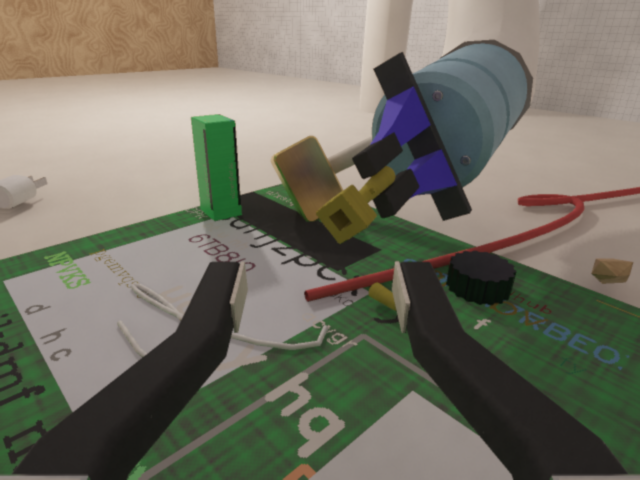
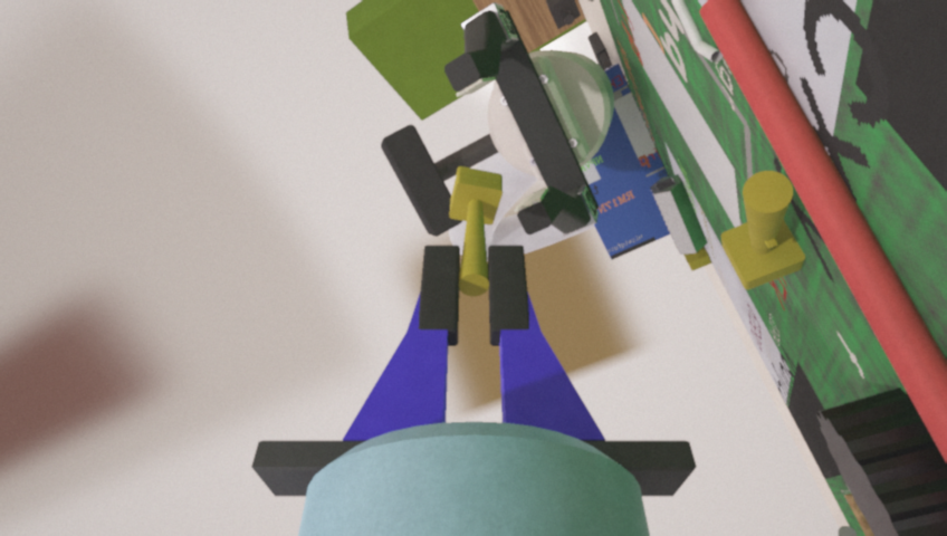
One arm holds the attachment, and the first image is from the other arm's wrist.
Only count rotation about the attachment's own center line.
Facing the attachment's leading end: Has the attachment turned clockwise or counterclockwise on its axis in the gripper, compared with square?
counterclockwise
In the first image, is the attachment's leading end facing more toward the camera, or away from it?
toward
